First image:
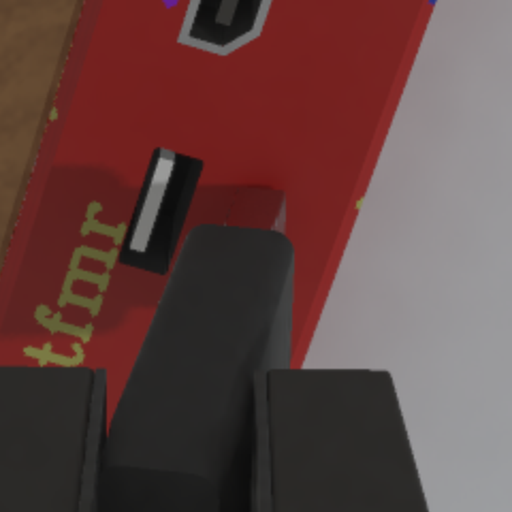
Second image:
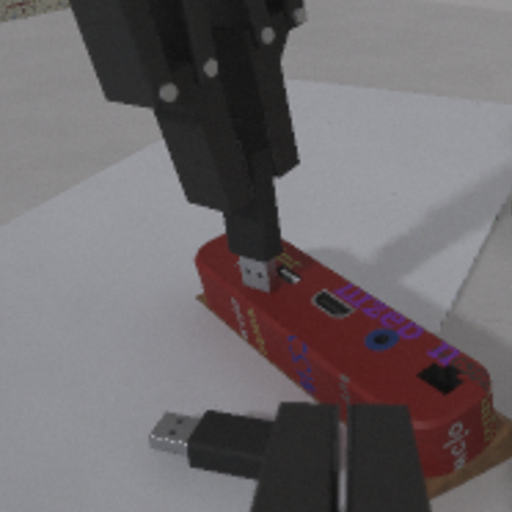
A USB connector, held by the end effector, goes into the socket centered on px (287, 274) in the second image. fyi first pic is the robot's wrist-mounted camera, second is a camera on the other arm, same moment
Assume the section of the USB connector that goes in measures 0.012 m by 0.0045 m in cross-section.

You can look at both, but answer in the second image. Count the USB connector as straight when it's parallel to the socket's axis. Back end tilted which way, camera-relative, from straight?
Away from the camera.
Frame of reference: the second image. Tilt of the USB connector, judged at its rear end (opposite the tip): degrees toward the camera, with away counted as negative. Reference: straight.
-6°
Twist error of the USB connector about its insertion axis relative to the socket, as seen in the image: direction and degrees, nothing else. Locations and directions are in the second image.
counterclockwise 16°
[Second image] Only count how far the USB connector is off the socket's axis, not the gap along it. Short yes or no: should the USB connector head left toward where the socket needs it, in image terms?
No
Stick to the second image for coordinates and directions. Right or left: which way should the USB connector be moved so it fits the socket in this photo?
right
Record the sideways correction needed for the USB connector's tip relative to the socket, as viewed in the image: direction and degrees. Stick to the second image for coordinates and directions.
Right, 6°
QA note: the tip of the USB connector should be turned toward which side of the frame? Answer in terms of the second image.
Right
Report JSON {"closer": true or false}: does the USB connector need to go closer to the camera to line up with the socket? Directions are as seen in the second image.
{"closer": false}
